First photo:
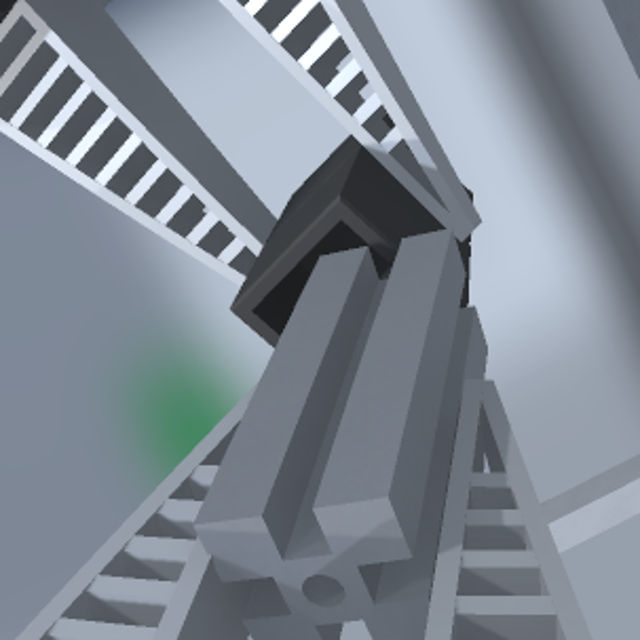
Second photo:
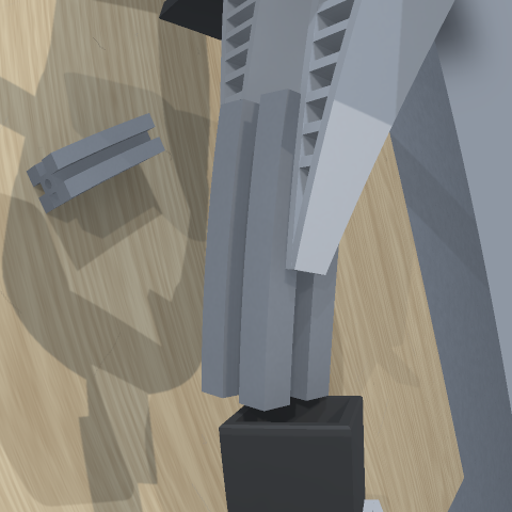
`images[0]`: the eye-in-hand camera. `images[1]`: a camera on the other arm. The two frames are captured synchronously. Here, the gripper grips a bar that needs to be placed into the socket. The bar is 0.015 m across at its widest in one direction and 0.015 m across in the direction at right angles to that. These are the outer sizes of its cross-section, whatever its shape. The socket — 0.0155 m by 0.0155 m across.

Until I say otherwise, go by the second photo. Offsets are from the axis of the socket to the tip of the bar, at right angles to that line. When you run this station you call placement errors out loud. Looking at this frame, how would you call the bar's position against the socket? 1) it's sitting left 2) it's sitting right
1
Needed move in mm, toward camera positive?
5 mm
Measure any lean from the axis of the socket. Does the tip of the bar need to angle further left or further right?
Further right
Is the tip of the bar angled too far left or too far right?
Too far left
